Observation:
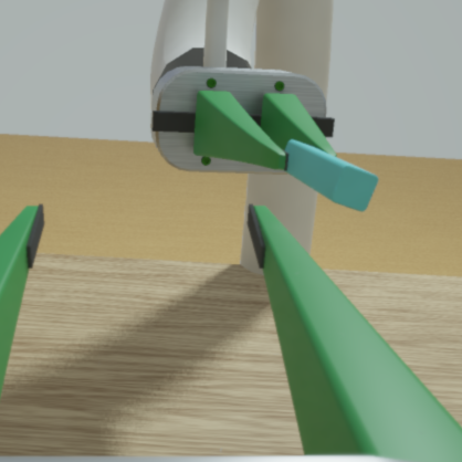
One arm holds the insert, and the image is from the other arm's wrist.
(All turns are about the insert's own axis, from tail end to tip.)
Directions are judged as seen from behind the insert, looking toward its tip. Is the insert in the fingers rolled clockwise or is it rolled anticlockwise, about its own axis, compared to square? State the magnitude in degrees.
Anticlockwise, 17°
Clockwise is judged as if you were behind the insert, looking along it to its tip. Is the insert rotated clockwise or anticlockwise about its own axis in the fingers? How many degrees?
Anticlockwise, 17°
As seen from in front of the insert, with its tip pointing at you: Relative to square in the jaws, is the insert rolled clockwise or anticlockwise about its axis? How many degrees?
Clockwise, 17°
